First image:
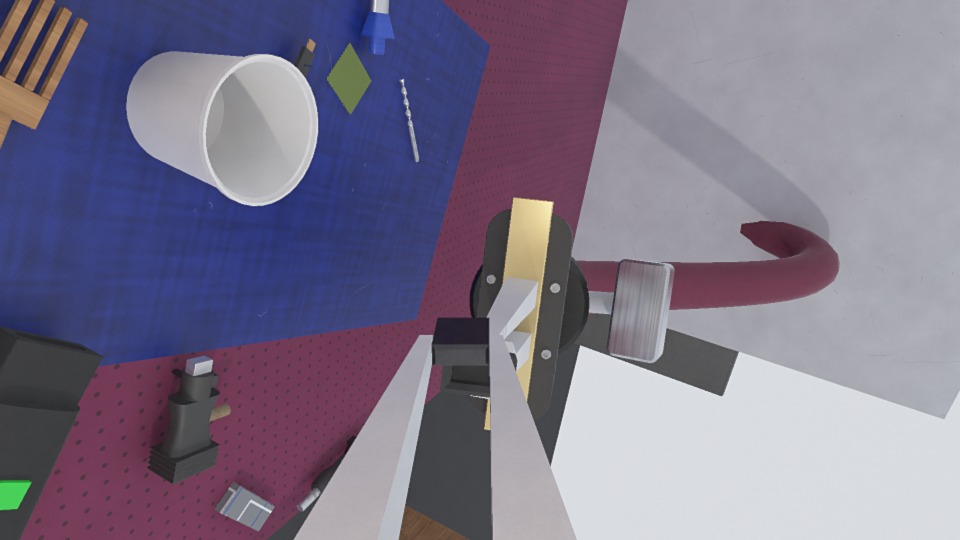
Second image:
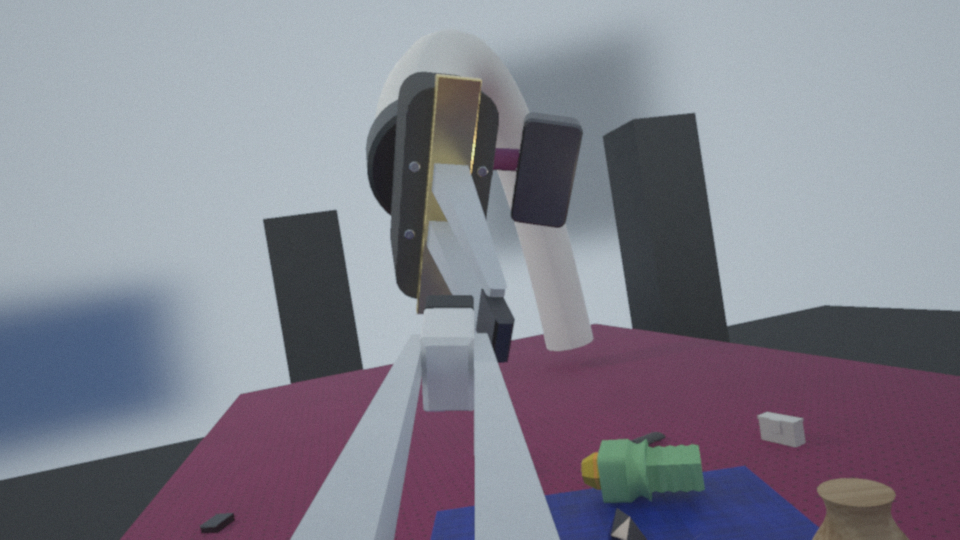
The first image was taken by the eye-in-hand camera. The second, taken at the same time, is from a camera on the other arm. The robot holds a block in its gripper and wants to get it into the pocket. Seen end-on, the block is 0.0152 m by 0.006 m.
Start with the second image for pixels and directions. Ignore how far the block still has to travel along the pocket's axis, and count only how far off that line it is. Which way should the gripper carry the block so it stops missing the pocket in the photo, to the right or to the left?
It should carry it to the left.

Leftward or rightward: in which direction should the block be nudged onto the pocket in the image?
Leftward

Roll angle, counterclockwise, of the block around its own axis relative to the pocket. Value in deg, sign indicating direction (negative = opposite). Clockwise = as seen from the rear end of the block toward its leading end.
7

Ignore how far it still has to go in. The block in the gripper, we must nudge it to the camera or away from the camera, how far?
To the camera, 6 mm.

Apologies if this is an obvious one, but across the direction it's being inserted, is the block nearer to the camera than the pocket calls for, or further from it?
further

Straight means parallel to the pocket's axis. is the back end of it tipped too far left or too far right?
left

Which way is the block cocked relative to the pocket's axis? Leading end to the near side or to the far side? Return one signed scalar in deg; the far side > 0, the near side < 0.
1
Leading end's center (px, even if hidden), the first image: [463, 325]
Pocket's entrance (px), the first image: [478, 375]
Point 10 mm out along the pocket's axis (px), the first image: [478, 384]
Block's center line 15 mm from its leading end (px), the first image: [461, 346]
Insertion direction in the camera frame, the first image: [0.00, -0.10, 1.00]
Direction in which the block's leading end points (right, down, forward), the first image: [0.01, -0.29, 0.96]
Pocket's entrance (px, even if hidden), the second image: [450, 329]
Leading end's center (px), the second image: [502, 343]
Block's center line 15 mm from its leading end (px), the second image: [491, 317]
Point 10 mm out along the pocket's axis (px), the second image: [452, 312]
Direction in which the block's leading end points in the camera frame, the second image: [0.21, 0.43, -0.88]
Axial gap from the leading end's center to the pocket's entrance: 3 mm
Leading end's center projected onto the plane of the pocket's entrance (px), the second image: [502, 347]
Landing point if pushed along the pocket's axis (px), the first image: [463, 324]
